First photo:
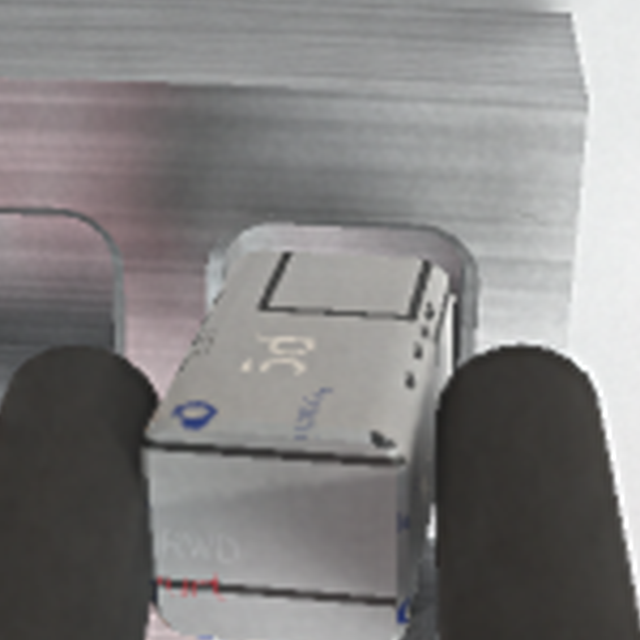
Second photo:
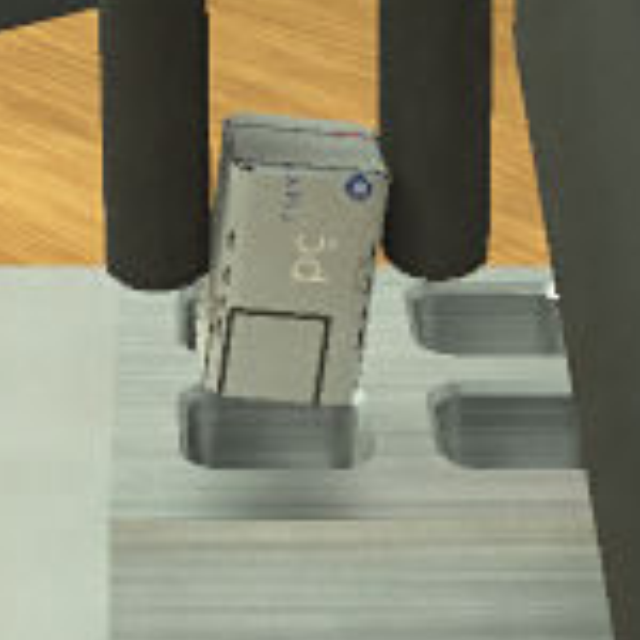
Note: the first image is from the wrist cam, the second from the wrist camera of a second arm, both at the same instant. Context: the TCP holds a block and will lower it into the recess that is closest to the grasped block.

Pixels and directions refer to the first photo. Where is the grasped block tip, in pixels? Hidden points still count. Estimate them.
(341, 353)
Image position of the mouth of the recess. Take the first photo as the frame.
(340, 342)
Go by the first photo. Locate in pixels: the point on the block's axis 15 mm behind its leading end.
(310, 440)
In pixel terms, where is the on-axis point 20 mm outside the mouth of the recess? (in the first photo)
(327, 456)
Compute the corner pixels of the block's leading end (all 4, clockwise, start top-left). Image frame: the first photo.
(235, 252), (446, 264), (444, 451), (243, 437)
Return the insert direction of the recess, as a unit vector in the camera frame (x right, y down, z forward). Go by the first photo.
[0.03, -0.50, 0.86]
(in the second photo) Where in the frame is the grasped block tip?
(274, 367)
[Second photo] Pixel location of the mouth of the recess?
(274, 423)
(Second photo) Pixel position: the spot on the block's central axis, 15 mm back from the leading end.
(290, 256)
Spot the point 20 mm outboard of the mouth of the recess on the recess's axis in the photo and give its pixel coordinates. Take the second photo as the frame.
(278, 277)
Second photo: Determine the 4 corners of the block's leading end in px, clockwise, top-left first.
(198, 330), (337, 341), (353, 407), (206, 394)
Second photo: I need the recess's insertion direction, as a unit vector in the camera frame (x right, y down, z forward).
[-0.02, 0.96, 0.28]
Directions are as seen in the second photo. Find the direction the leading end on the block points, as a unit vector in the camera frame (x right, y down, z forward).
[-0.13, 0.95, 0.28]
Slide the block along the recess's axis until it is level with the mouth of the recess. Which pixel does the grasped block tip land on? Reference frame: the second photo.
(272, 438)
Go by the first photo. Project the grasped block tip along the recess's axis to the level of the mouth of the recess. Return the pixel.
(347, 303)
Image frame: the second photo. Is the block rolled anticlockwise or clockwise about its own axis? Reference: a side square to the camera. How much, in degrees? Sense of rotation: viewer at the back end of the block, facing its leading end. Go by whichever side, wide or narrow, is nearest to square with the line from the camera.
8° anticlockwise
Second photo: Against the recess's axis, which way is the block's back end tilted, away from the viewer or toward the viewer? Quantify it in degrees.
0°
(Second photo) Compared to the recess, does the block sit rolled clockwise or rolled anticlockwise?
Anticlockwise
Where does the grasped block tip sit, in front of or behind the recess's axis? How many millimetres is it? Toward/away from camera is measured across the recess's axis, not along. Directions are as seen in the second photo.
4.0 mm in front
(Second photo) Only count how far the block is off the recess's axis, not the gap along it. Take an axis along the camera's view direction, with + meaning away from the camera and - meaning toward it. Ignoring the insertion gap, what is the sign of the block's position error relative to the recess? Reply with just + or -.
-
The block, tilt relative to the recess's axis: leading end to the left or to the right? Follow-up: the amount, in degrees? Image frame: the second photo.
6° left
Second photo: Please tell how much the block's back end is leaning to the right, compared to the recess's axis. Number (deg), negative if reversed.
6
